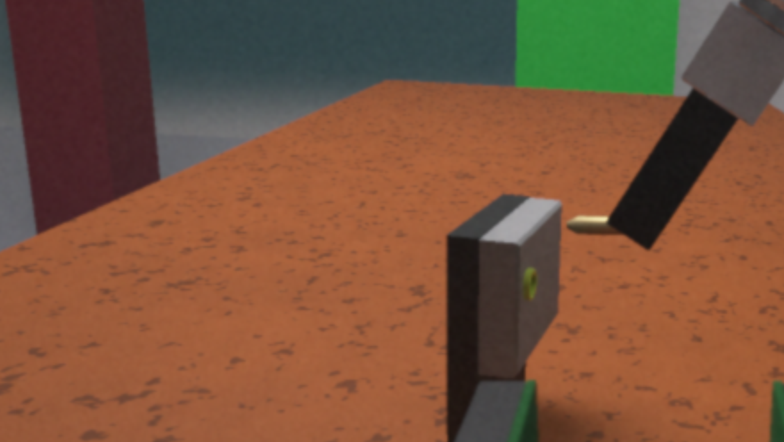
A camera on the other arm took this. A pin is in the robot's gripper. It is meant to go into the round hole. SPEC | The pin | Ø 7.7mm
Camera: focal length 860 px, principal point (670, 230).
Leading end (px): (567, 225)
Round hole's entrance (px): (533, 284)
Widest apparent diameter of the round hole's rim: 23 px
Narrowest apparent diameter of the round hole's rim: 5 px
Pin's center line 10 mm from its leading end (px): (590, 225)
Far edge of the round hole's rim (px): (535, 284)
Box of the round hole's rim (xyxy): [530, 273, 536, 296]
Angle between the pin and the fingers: 56°
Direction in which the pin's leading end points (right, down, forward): [-0.99, -0.02, 0.17]
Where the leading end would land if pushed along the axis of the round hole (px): (548, 223)
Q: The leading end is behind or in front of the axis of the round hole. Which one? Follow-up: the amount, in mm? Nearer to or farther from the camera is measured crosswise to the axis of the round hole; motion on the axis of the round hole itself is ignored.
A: Can't tell exactly from this view: probably between 12.0 mm behind and 24.0 mm behind. I'd look again from closer, or from another side.
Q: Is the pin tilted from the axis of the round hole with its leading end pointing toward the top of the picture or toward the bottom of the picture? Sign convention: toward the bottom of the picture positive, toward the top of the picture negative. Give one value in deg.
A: 4
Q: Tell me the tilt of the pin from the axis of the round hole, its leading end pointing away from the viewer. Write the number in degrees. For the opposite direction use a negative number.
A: 5
